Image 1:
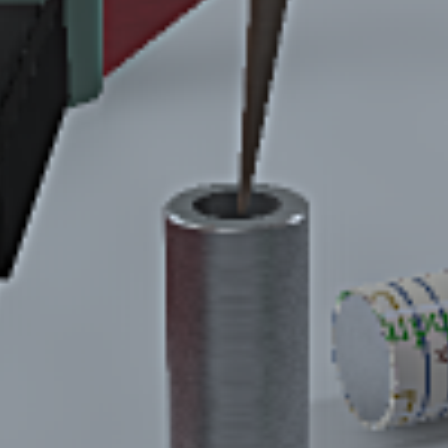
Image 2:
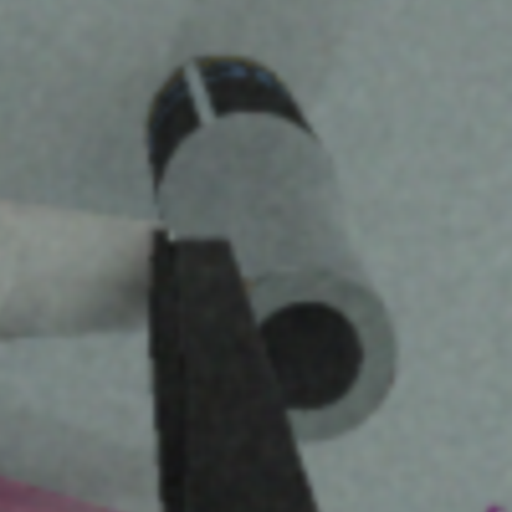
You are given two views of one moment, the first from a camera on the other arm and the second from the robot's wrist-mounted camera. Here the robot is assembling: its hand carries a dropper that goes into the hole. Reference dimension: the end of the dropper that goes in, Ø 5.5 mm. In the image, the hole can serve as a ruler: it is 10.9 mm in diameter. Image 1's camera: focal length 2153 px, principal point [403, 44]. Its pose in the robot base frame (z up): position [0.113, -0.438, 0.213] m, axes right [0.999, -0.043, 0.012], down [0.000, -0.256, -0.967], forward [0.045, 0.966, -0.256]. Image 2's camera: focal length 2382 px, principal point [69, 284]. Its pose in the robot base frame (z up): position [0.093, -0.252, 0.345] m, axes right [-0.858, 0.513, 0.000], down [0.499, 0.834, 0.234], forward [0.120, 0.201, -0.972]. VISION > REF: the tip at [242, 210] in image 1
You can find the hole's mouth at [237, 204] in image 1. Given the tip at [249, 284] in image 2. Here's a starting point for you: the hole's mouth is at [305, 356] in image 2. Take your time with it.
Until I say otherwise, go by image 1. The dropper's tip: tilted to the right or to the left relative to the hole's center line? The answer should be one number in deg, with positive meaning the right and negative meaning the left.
-6

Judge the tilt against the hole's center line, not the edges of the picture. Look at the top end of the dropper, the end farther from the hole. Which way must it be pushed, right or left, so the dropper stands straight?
Left

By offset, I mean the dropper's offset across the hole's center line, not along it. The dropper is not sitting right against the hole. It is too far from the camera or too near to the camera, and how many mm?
Too near to the camera, by 9.5 mm.

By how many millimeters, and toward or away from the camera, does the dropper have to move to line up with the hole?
9.5 mm away from the camera.

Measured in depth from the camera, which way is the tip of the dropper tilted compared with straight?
Away from the camera

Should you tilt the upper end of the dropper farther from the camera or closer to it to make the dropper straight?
farther

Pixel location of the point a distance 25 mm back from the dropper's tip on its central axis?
[263, 35]

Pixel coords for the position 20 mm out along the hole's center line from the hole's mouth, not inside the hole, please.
[235, 45]

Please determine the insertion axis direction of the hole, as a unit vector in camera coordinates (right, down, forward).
[-0.01, 0.97, 0.26]

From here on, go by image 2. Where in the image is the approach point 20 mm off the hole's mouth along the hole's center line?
[328, 416]

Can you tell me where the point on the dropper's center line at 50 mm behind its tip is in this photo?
[114, 276]

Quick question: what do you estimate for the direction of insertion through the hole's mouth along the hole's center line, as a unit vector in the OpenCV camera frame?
[0.00, -0.23, 0.97]

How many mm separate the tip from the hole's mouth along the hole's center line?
2.5 mm

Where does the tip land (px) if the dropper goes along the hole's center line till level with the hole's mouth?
[247, 277]

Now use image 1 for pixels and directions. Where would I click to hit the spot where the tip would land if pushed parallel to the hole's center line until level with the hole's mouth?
[242, 231]

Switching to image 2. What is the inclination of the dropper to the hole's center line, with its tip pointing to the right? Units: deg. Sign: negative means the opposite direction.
10

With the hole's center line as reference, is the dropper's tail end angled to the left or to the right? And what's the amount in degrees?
Left, 10°
